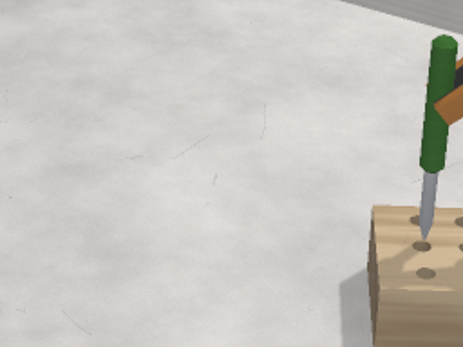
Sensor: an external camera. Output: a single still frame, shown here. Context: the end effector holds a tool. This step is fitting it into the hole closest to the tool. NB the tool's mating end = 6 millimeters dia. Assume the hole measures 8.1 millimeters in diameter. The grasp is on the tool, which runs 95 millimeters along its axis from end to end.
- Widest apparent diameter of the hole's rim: 19 px
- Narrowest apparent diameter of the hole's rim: 11 px
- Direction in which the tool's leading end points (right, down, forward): [-0.06, 0.88, 0.47]
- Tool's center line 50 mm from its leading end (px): x=434, y=137
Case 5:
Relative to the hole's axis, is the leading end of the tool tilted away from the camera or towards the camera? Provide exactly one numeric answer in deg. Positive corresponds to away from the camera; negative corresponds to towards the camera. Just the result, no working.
0.0
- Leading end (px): x=423, y=240
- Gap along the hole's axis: 1 mm
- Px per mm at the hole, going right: 2.4
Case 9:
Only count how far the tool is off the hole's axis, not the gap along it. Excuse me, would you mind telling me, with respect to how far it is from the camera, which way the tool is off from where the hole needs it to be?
Too far from the camera
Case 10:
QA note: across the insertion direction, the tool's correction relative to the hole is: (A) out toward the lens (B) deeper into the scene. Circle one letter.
A
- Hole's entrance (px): x=422, y=246
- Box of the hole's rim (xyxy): [412, 240, 431, 251]
